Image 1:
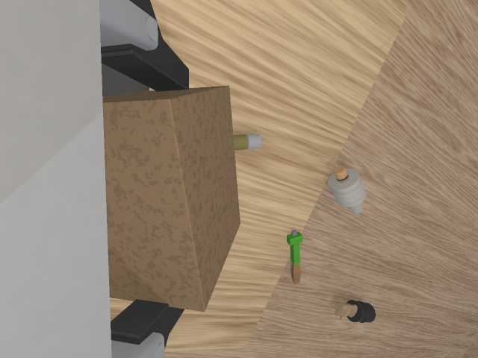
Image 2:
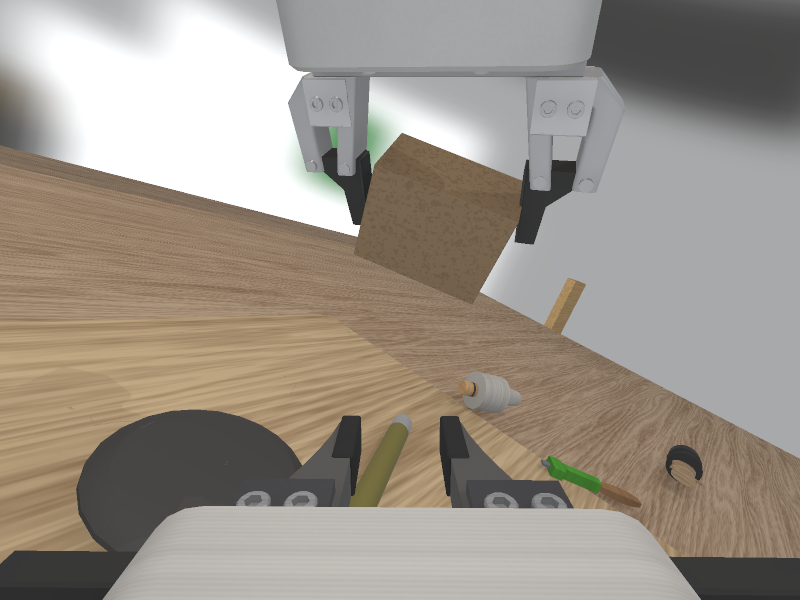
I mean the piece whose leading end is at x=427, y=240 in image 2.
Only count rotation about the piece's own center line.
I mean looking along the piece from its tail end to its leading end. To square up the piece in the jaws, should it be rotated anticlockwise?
no
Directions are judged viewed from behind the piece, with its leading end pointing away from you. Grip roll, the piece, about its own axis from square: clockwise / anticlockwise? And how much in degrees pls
anticlockwise, 19.0°
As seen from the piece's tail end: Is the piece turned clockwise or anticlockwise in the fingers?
anticlockwise
